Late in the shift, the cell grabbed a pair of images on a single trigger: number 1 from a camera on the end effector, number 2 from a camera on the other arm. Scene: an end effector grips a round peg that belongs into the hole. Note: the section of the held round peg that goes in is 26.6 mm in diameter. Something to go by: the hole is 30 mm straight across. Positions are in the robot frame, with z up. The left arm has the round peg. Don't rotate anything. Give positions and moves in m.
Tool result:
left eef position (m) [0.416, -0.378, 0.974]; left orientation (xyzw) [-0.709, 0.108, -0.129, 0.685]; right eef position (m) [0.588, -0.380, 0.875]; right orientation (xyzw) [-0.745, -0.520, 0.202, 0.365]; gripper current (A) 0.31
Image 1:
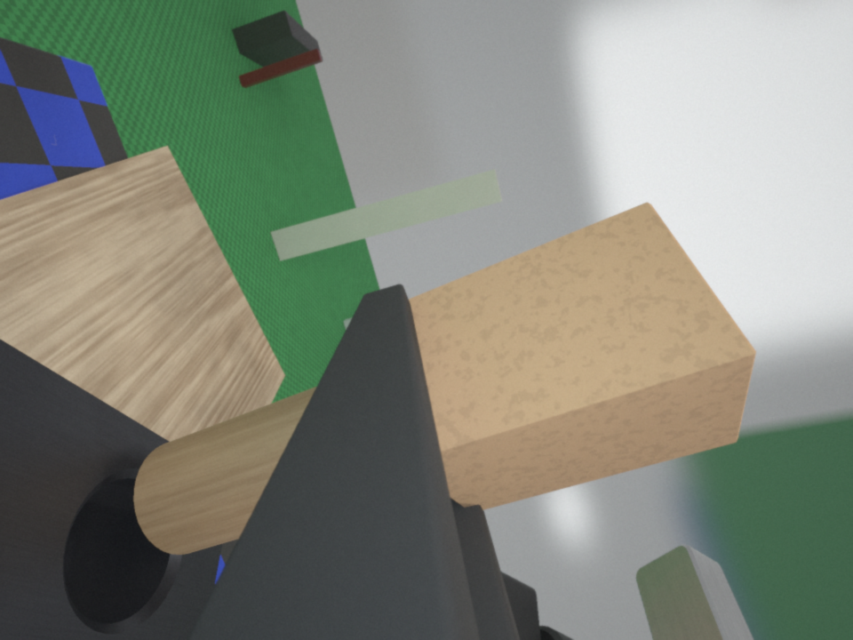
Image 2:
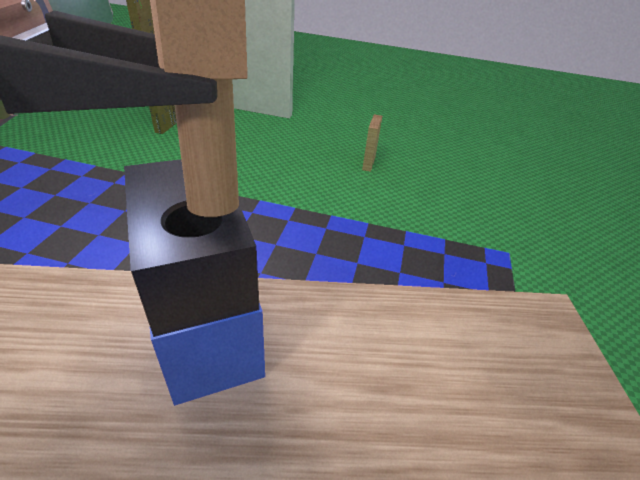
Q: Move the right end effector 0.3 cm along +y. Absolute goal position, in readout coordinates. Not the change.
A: [0.588, -0.377, 0.875]
